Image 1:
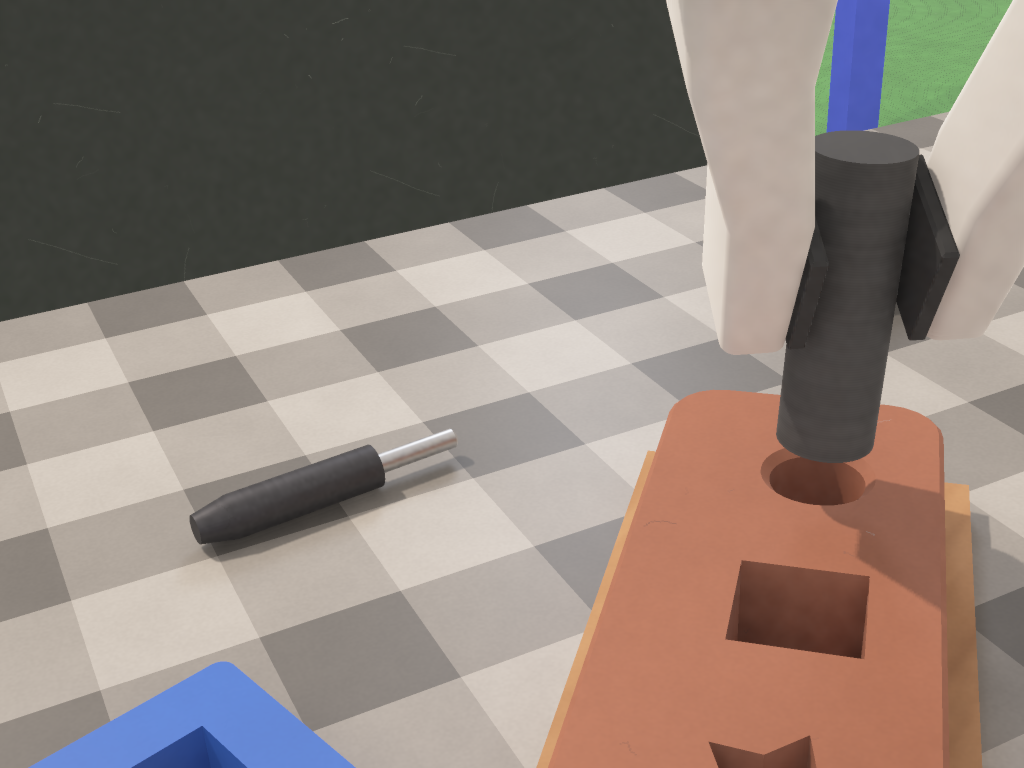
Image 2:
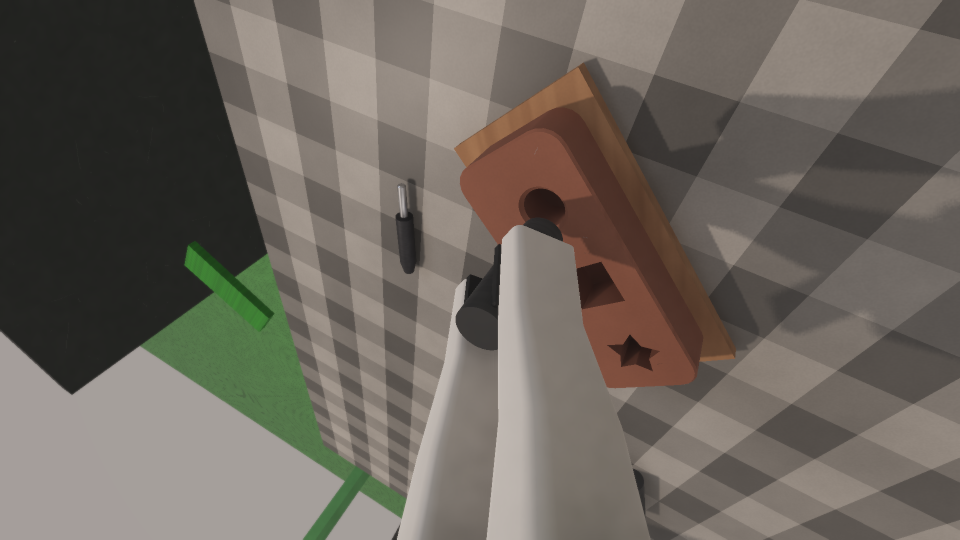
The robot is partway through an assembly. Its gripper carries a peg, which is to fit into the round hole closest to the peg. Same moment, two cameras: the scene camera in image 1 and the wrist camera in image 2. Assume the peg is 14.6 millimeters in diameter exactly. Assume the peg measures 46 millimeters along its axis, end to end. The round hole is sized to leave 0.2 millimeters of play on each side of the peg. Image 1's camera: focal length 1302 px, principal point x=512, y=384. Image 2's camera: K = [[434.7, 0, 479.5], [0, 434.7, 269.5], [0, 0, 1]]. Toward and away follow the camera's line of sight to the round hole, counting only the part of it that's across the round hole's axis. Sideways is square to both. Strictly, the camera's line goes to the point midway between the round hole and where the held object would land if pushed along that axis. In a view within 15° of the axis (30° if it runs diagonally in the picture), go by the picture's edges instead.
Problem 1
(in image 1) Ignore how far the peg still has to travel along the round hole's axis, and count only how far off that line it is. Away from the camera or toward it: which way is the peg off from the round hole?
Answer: toward

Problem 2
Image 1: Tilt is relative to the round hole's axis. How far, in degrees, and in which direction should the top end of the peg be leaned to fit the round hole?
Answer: 2.4° to the left

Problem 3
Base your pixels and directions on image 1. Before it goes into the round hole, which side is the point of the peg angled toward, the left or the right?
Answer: It's angled toward the left.
